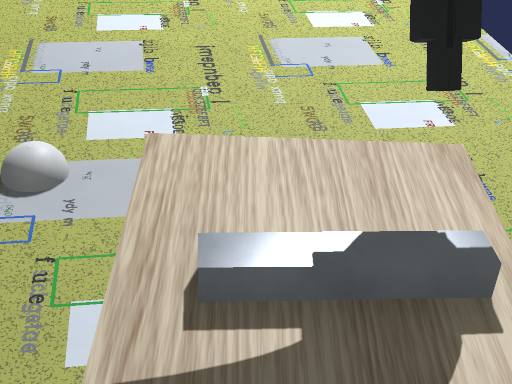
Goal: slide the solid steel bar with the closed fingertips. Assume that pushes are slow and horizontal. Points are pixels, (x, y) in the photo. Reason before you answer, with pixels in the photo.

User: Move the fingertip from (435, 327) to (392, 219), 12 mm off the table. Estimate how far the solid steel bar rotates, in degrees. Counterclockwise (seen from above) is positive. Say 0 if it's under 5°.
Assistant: Center of mass: (345, 265)
Looking along the push, its line passes 41 mm right of the center of mass.
Pushing on the right turns it counterclockwise.
Answer: 46
